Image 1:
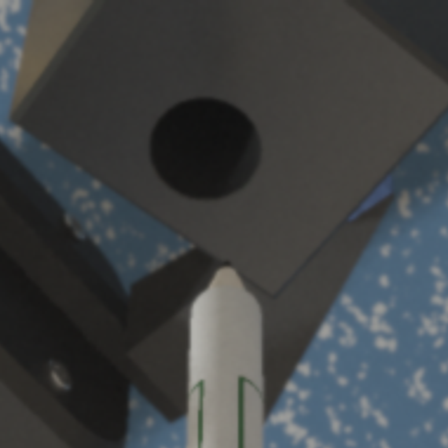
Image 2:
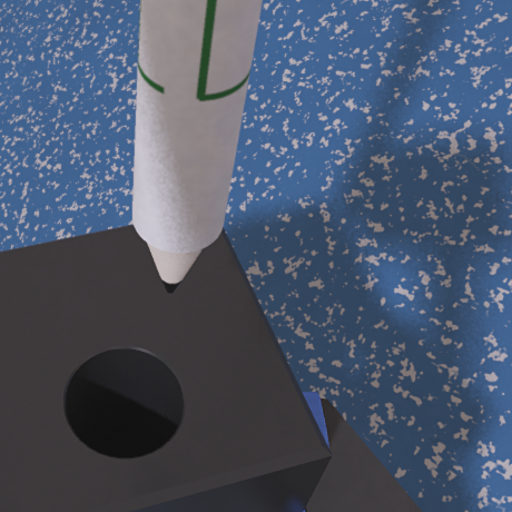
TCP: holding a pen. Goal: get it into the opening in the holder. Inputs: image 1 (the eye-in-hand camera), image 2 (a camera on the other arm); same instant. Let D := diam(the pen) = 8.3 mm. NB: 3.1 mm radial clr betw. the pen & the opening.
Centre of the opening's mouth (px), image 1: [205, 150]
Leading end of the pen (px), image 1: [227, 263]
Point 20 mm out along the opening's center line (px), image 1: [203, 231]
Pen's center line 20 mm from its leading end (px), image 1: [226, 358]
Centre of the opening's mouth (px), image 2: [124, 399]
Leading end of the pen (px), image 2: [170, 289]
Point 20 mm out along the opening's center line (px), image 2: [128, 307]
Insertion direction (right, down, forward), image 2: [-0.01, 0.67, 0.74]
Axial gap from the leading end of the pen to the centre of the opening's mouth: 22.4 mm
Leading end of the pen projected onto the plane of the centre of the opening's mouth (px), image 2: [158, 395]
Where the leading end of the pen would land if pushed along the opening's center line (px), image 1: [227, 172]
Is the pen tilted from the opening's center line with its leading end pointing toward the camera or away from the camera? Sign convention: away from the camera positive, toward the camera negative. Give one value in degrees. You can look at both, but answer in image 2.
0
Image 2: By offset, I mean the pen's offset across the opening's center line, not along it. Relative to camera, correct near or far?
Near
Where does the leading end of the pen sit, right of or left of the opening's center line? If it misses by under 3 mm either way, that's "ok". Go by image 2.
Right
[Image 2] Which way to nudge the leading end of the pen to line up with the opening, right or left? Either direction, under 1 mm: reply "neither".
Left
